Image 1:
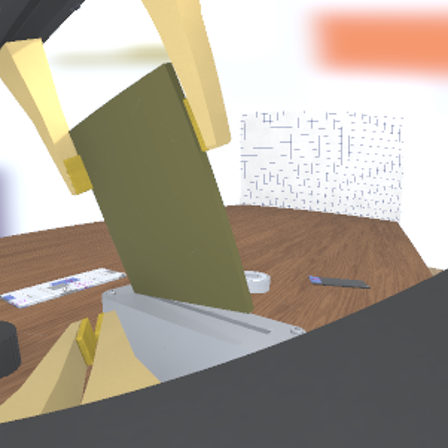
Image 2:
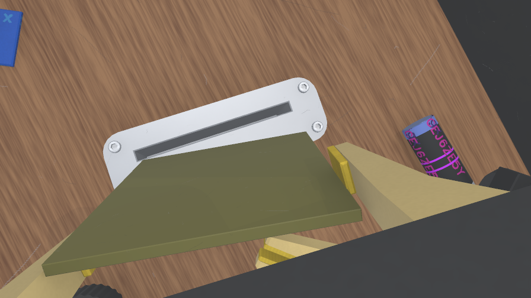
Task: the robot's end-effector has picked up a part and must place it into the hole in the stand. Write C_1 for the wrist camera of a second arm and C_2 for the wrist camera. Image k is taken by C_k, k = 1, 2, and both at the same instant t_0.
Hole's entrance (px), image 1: x=196, y=309
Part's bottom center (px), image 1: x=184, y=300
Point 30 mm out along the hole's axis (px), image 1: x=198, y=238
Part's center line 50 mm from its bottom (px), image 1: x=138, y=179
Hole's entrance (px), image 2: x=215, y=130
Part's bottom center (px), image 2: x=225, y=148
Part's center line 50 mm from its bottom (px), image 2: x=214, y=192
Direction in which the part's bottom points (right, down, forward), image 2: [-0.05, -0.24, 0.97]
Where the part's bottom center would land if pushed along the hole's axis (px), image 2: x=224, y=150
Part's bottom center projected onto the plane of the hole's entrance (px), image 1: x=183, y=315

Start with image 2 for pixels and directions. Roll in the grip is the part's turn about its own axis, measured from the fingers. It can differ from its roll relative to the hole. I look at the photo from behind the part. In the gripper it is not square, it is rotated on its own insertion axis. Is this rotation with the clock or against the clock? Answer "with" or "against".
with

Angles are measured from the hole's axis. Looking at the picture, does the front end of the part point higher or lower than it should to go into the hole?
higher

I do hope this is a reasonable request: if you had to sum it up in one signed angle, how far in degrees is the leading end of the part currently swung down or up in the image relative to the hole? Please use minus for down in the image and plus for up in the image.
+19.7°

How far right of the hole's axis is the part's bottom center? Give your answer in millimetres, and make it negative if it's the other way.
3.9

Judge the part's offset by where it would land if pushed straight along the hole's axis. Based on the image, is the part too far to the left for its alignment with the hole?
No

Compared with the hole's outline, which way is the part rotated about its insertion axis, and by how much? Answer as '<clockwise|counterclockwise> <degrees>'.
clockwise 7.8

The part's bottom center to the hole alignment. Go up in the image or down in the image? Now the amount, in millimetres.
Up, 8.6 mm

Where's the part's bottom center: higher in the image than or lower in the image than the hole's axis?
Lower

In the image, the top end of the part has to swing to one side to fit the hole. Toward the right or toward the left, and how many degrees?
Toward the right, 5.3°

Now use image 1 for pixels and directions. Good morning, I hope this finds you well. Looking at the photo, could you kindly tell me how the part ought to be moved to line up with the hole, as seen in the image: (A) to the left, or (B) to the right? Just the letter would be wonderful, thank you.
B

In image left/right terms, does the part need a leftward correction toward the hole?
No
